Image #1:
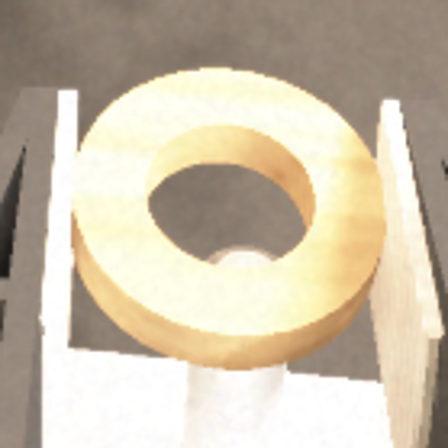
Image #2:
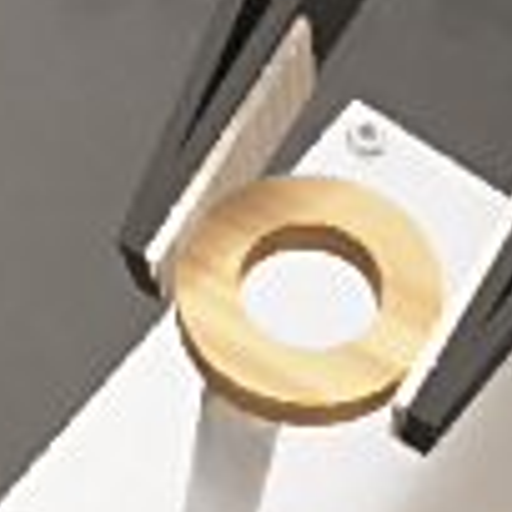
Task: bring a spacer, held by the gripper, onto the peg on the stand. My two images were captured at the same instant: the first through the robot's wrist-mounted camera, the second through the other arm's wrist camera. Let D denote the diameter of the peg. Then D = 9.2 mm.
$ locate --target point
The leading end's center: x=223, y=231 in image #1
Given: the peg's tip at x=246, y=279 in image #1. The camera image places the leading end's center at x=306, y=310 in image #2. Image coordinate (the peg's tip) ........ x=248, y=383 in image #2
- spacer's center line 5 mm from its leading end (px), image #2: x=310, y=284
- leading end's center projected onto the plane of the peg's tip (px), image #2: x=291, y=367
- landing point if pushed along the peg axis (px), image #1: x=215, y=318
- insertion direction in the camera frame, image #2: [-0.05, 0.53, 0.85]
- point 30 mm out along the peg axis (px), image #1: x=270, y=58
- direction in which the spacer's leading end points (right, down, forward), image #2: [-0.01, 0.56, 0.83]
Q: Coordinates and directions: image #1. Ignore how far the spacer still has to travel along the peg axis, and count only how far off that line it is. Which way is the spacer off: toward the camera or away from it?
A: Toward the camera, 4 mm.
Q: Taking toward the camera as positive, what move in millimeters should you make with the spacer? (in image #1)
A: -4 mm
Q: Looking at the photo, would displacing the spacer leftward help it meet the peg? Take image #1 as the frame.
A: No
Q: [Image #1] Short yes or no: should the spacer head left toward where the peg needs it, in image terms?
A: No
